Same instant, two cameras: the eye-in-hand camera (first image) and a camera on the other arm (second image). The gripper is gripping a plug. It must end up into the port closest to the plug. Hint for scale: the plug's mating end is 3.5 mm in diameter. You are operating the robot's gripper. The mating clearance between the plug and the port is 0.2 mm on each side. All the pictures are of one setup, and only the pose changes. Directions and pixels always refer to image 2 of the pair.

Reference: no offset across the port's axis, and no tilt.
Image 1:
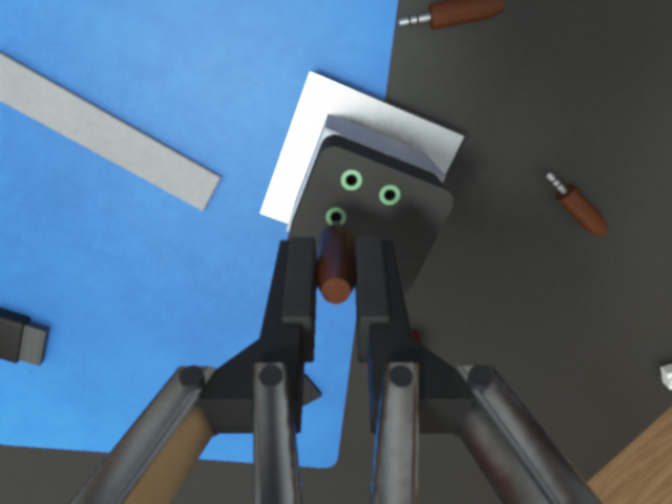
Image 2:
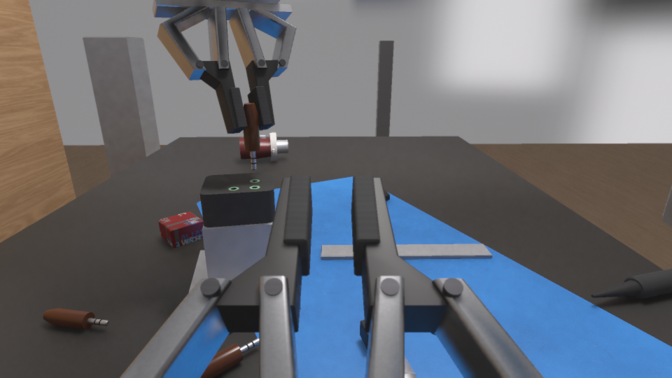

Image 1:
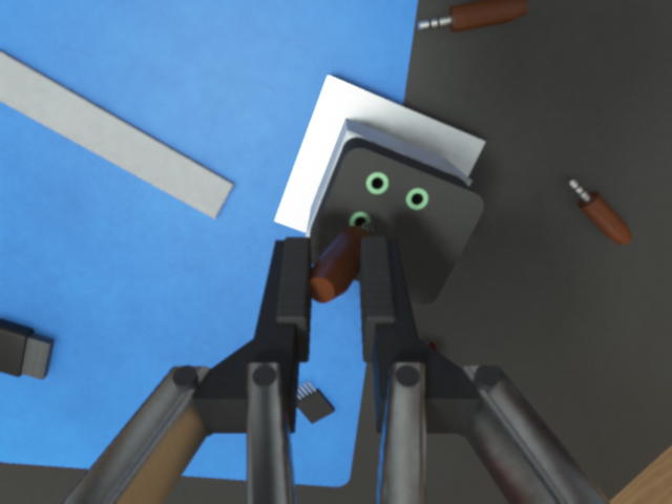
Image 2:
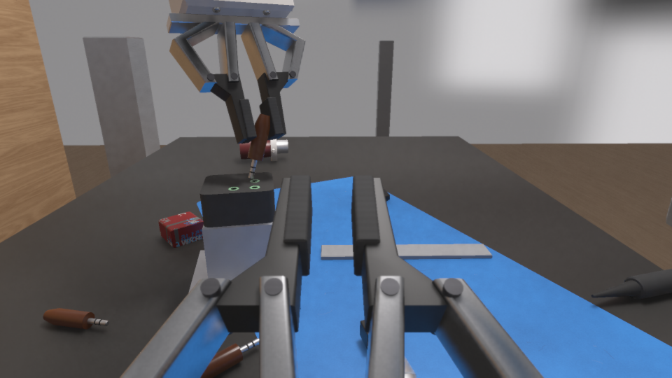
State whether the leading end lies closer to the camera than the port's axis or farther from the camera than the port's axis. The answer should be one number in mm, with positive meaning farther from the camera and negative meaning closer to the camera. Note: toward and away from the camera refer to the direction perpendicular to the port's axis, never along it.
-0.3
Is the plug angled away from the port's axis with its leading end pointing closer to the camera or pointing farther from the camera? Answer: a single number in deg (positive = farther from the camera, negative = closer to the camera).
-9
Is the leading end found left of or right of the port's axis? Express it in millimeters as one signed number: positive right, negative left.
-2.6
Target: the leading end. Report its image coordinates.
x=250, y=178
